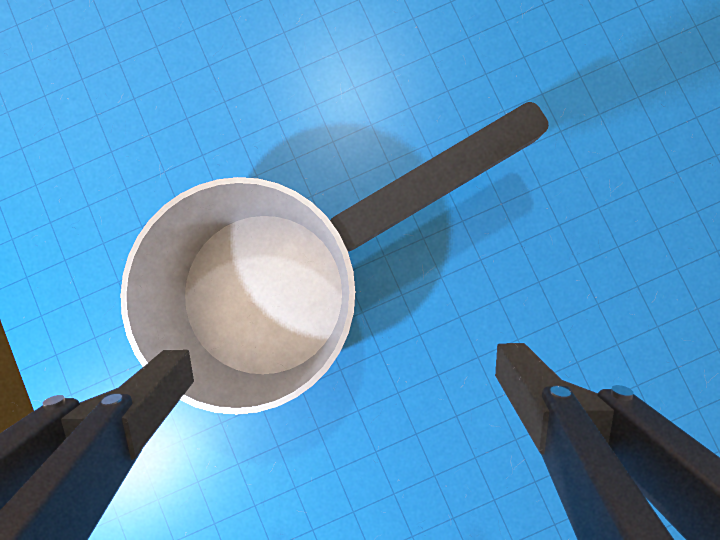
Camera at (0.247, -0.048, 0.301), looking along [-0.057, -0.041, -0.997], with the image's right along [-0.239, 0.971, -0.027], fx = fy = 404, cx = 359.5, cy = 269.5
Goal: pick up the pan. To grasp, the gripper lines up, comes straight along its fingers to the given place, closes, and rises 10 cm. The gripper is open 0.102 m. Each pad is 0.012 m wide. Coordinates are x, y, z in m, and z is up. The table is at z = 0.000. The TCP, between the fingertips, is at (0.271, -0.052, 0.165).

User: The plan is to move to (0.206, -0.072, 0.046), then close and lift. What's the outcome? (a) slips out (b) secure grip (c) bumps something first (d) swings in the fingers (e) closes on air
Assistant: d
